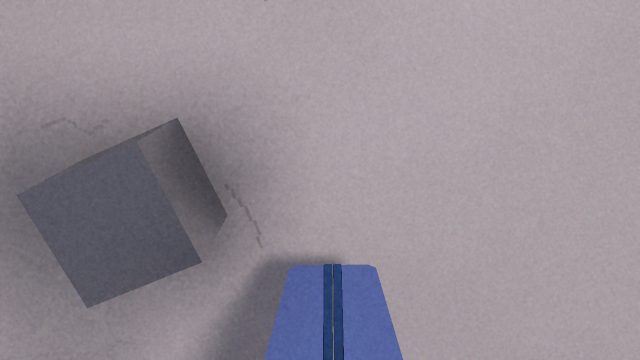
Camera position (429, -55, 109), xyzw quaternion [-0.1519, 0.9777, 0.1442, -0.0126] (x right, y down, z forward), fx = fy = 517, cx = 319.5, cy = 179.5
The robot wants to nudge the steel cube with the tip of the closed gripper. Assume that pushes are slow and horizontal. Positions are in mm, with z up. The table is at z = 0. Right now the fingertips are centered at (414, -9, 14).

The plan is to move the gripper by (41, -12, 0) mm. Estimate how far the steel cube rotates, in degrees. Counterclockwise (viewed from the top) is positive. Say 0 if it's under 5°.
30
